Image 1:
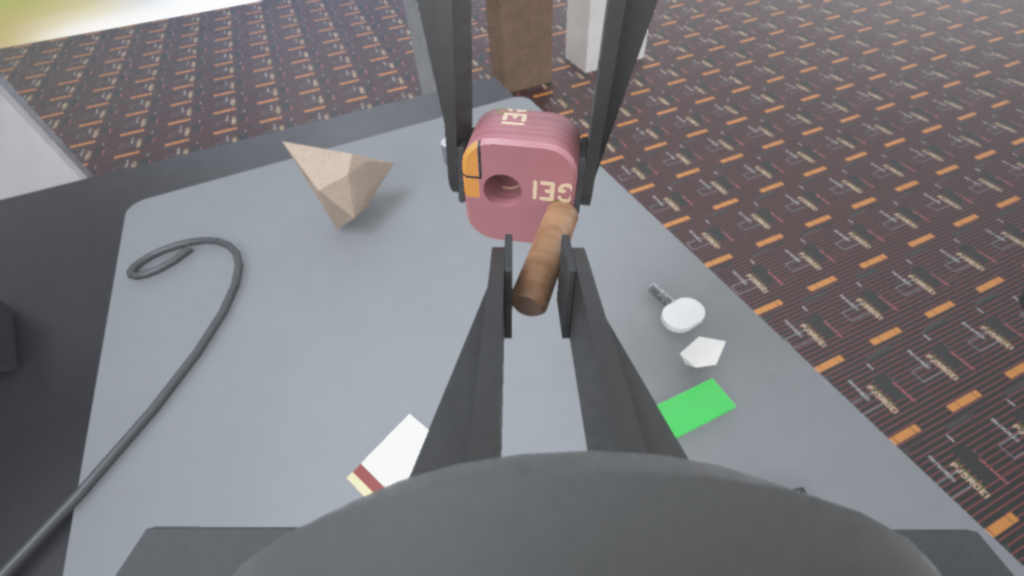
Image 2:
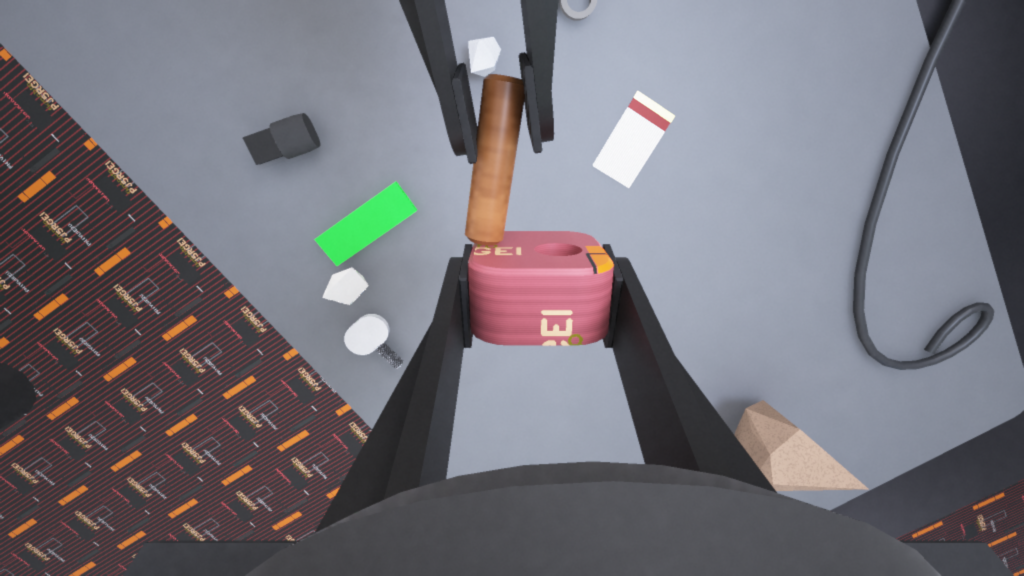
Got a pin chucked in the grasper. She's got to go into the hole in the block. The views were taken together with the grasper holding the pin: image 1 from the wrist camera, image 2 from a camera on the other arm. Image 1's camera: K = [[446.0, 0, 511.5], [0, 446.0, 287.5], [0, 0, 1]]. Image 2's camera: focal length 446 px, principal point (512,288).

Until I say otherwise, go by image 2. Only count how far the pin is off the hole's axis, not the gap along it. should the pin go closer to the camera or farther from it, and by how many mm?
closer to the camera, 4.4 mm

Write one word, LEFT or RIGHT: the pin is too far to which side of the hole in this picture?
LEFT

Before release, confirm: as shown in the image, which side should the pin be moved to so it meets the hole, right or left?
Right

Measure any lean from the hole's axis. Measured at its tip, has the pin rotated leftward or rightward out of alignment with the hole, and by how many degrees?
Leftward, 9°
